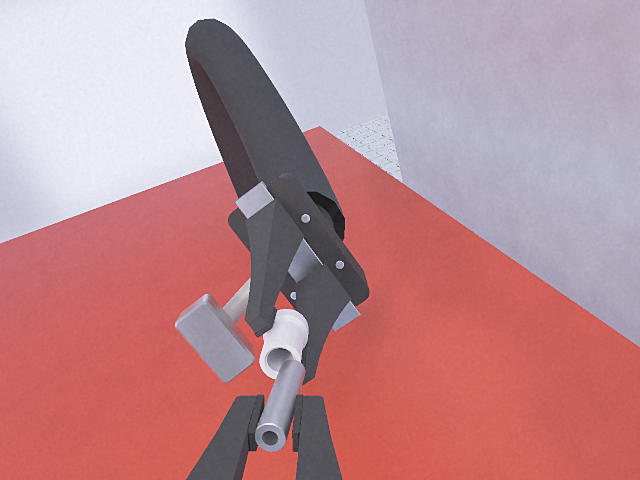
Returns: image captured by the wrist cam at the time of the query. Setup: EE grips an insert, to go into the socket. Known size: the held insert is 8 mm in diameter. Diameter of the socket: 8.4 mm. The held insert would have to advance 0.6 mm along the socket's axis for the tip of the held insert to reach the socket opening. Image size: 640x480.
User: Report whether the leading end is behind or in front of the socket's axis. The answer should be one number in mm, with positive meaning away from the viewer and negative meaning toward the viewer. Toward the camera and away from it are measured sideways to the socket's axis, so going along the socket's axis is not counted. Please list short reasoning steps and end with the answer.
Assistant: Leading end at (292, 371), socket at (280, 361)
Gap along the axis ≈ 0.6 mm
Pushed straight in, it lands at (292, 370)
Its miss has a component of 6.4 px away from the viewer
Scale that way ≈ 2.87 px/mm
Offset = 6.4 / 2.87 = 2.2 mm
So: 2.2
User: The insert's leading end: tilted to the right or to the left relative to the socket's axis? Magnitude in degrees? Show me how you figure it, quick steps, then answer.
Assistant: Leading end at (292, 371)
30 mm back along its center line: (270, 437)
If it were straight, that would be at (282, 438)
The difference has a component of 12.5 px to the left
At about 4.12 px/mm, that's 12.5 / 4.12 = 3.0 mm
Its rear end leans asin(3.0 / 30) = 6° that way, so its leading end points to the right
So: 6 deg right
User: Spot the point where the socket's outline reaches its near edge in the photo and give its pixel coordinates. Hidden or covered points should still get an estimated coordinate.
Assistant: (282, 349)
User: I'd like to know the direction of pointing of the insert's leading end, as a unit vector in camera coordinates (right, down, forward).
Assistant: [0.12, -0.23, 0.97]
